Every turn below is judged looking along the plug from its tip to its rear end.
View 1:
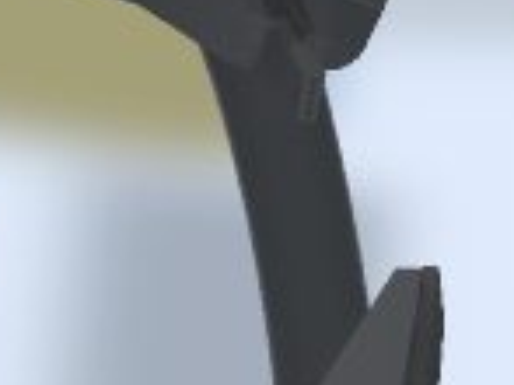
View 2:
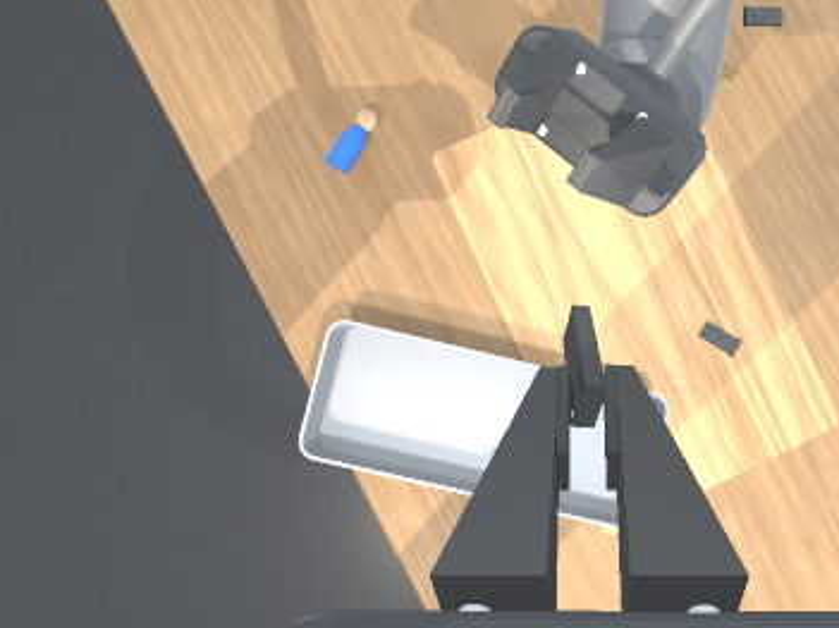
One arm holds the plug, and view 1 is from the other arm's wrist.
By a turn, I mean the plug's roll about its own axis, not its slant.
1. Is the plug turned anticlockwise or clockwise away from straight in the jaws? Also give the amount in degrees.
13 degrees anticlockwise
